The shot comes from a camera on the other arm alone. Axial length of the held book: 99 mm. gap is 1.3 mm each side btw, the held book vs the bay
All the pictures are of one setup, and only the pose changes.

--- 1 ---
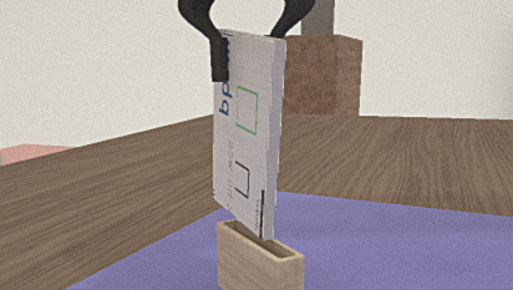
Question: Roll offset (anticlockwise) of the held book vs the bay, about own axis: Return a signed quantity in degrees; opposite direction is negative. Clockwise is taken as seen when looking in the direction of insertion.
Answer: 0

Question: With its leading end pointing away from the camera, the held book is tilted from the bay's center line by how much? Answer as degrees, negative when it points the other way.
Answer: 7

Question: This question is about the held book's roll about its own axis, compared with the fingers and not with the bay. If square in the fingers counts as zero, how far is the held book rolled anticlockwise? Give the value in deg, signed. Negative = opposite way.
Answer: -31

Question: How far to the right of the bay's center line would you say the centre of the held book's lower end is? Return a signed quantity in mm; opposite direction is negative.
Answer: -8.4

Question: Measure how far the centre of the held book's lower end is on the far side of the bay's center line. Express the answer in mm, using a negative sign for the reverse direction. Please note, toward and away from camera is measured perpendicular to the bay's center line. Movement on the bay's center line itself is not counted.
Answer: 19.8

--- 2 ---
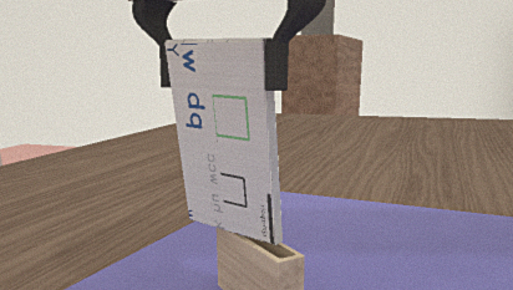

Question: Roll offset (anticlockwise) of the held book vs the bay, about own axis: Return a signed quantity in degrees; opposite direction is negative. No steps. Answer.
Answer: 22

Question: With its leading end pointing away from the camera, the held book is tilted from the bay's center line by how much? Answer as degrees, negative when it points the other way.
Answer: 6

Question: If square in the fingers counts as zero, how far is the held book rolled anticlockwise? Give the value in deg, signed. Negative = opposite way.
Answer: 0

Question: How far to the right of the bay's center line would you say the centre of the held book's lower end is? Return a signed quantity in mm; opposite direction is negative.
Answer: -12.3

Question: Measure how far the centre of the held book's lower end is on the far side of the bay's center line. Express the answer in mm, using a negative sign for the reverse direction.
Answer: 6.4

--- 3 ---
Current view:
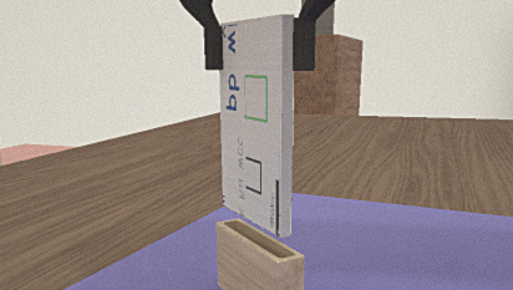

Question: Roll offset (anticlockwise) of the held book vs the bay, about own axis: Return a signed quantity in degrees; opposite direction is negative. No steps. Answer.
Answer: 0

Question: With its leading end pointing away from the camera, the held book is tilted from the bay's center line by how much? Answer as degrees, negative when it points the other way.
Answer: 0

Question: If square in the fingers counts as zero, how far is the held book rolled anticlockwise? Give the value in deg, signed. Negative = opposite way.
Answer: -14

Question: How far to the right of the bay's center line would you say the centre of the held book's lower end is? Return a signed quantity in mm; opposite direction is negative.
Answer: -1.0

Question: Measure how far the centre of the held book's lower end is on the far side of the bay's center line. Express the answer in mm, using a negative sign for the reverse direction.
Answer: -0.6

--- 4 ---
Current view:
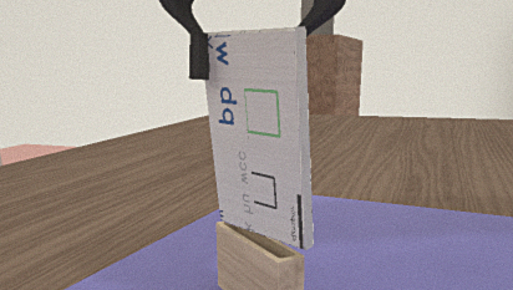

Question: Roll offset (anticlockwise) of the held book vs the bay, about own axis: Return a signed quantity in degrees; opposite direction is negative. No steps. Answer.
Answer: 14

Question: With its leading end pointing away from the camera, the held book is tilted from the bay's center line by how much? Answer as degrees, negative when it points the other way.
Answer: 5

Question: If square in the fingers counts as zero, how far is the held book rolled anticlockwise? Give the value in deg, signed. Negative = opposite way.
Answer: -19

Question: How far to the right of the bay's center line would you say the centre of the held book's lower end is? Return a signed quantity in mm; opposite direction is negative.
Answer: 4.1

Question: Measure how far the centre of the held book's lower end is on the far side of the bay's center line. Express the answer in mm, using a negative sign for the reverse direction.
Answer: -7.6

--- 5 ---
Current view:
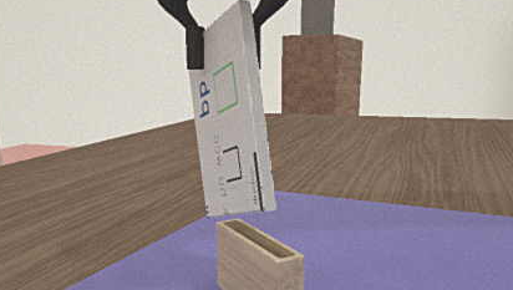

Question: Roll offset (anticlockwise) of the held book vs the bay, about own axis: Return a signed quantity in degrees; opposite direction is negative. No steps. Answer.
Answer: 3

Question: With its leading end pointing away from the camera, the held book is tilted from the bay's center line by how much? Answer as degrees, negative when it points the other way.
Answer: -17

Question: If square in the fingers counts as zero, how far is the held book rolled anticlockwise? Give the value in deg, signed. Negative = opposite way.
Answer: -29

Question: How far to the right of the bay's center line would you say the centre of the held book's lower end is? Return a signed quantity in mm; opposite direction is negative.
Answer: -9.1

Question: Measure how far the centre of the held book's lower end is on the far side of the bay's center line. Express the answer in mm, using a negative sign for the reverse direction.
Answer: -3.9

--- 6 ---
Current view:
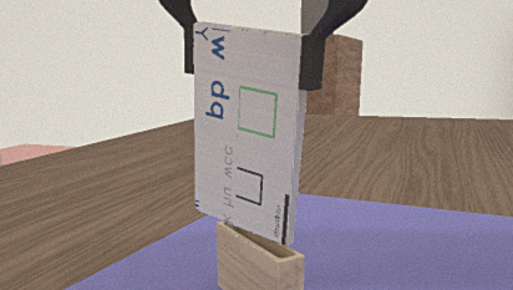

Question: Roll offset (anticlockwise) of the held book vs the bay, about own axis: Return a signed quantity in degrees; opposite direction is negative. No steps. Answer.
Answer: 24

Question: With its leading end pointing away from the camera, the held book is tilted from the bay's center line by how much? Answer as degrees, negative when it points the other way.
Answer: 9

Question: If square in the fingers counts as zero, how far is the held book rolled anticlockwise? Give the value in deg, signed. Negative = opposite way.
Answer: 2

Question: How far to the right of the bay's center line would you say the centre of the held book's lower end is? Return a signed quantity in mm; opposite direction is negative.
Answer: -7.7

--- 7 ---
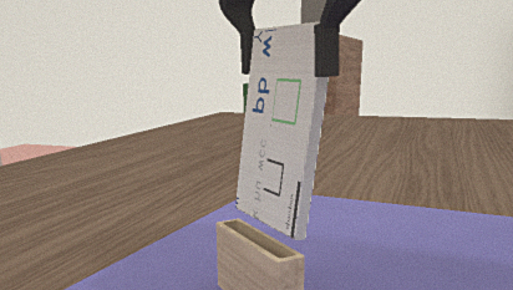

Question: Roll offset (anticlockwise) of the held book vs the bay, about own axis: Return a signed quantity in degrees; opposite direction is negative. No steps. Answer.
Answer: 0

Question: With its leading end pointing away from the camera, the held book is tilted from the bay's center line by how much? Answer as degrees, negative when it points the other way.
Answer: -4

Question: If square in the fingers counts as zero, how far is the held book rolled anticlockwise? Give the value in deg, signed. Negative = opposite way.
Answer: 0

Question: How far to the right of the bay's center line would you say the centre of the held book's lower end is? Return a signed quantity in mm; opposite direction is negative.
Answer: 6.0

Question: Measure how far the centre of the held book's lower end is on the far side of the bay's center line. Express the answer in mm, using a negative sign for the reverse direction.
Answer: -0.1

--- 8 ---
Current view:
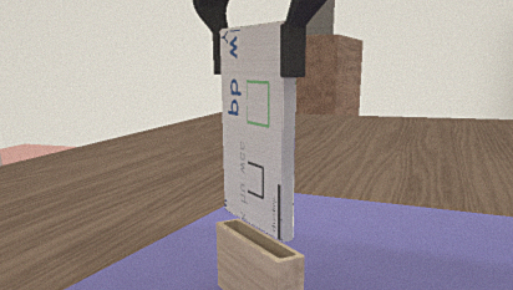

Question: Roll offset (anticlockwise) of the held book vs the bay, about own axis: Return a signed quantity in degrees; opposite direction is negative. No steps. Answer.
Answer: 0

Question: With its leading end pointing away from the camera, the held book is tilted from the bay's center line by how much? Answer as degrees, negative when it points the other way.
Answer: 0

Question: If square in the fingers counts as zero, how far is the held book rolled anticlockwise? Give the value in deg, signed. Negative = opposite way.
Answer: 0

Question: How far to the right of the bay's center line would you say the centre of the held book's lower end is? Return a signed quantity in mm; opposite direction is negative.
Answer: 0.0

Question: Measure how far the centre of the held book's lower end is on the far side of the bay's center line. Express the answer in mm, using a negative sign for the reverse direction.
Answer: 0.0
